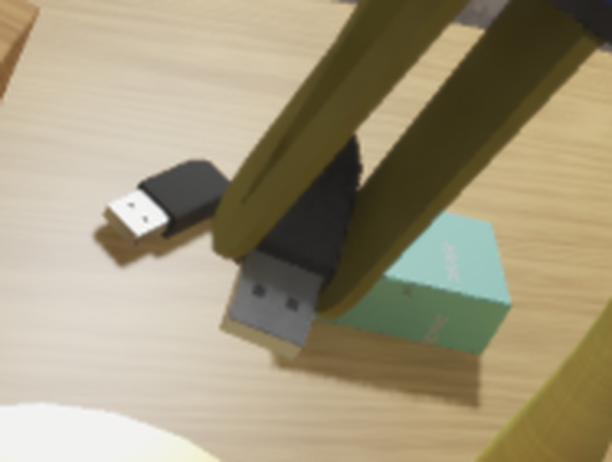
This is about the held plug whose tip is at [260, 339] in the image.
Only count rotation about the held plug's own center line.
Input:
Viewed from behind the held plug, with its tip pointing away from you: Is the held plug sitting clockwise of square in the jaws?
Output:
Yes

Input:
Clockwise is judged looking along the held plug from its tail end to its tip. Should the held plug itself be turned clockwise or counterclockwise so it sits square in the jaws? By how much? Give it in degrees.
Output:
Counterclockwise, 15 deg

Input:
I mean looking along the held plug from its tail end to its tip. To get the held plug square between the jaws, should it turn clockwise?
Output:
No
